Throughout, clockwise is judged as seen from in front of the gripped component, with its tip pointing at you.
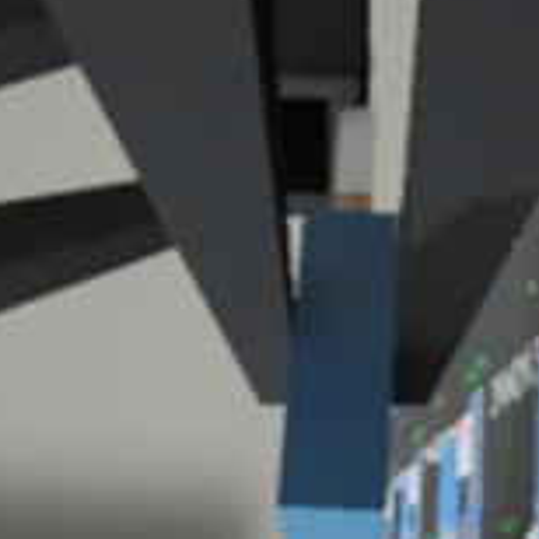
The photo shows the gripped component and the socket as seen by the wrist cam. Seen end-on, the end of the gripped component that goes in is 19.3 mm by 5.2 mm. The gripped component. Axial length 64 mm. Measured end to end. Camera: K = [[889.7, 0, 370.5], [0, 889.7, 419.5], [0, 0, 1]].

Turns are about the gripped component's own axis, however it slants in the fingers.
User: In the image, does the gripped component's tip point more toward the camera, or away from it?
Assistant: Away
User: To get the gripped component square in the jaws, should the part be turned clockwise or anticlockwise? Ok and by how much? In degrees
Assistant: 0°
